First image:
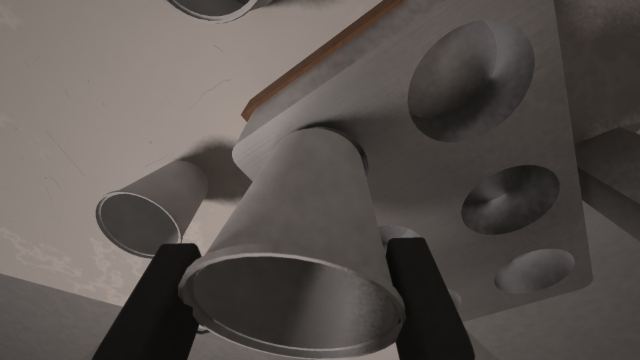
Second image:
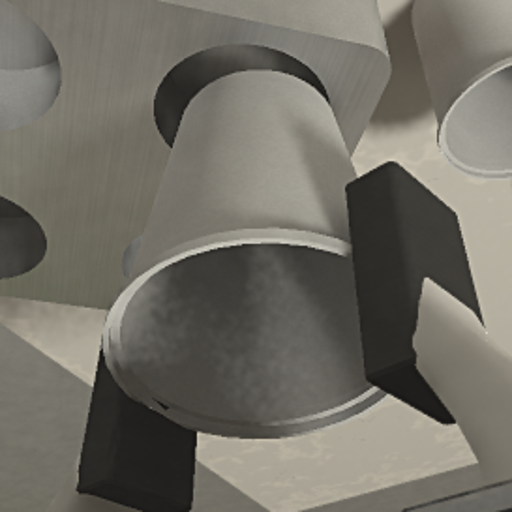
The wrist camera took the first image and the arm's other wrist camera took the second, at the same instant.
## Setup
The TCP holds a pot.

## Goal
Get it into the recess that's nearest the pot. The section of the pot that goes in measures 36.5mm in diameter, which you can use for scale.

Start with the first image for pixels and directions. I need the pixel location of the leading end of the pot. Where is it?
(316,169)
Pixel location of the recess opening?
(319,172)
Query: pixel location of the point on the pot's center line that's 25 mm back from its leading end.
(308,215)
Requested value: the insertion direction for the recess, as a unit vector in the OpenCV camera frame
[0.00, -0.59, 0.81]
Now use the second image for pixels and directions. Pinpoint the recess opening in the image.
(242,115)
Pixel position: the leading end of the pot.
(258,136)
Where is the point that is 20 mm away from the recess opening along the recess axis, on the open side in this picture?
(240,178)
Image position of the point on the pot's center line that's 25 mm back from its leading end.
(260,211)
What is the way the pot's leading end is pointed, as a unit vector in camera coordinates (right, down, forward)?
[-0.02, -0.58, 0.82]
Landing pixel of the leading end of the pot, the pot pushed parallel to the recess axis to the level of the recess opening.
(258,123)
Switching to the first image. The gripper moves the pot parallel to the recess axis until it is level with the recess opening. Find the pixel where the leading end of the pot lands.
(316,163)
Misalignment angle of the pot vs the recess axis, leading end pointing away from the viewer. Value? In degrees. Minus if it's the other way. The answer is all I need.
-4
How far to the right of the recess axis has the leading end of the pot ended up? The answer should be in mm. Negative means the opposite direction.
-1.1
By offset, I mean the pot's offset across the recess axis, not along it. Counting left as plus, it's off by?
1.1 mm
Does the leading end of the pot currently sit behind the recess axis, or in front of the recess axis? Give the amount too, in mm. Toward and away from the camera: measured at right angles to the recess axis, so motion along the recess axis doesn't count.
4.5 mm in front
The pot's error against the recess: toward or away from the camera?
Toward
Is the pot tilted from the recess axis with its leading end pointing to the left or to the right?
Right
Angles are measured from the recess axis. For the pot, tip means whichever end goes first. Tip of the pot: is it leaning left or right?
Right.
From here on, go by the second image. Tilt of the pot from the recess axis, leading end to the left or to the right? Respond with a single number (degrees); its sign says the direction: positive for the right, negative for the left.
-1
